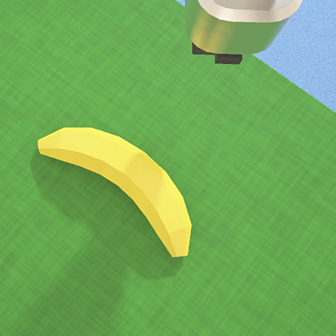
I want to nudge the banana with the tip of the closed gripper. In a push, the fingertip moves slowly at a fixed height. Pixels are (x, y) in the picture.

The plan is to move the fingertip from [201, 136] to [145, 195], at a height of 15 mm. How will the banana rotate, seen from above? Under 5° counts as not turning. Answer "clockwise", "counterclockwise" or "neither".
clockwise
